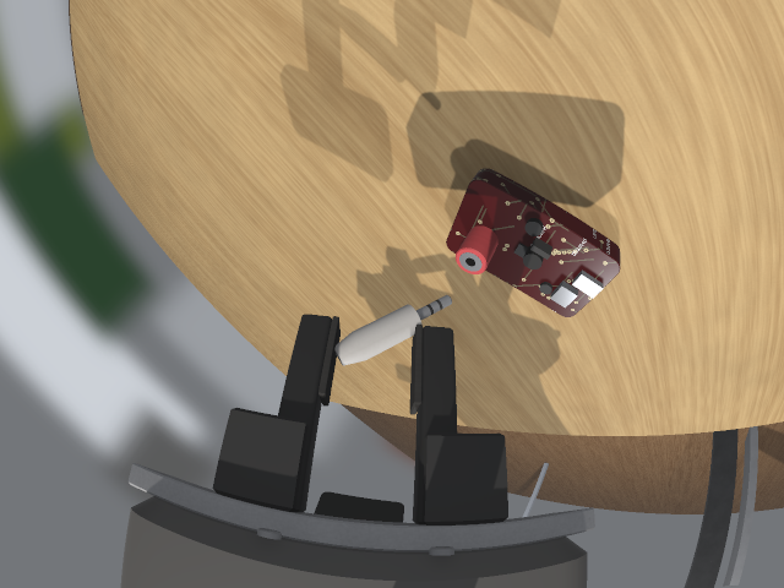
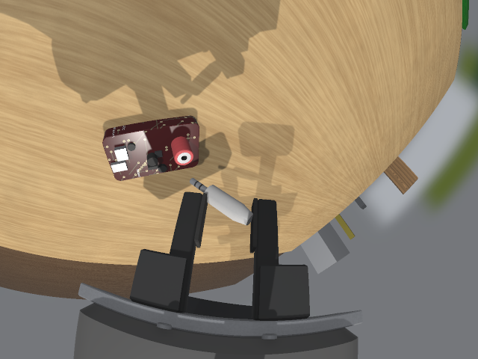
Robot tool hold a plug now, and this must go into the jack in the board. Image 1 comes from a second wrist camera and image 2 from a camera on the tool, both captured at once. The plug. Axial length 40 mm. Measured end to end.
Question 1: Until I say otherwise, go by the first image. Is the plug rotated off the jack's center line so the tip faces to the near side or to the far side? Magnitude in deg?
7° to the near side

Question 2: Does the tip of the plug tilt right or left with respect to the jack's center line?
Right

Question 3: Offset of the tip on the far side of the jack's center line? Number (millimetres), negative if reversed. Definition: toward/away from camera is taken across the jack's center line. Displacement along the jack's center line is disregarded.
0.0
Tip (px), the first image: [449, 299]
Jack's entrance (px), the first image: [470, 262]
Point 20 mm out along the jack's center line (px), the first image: [449, 300]
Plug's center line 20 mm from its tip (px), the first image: [397, 326]
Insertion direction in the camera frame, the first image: [0.50, -0.68, 0.54]
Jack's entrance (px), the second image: [184, 158]
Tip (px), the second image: [191, 180]
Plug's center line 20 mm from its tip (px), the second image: [217, 198]
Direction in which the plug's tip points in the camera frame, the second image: [-0.79, -0.46, 0.40]
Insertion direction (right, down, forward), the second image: [-0.39, -0.71, 0.59]
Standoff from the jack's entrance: 19.5 mm
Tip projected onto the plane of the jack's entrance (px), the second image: [184, 158]
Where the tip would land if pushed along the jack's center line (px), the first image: [470, 262]
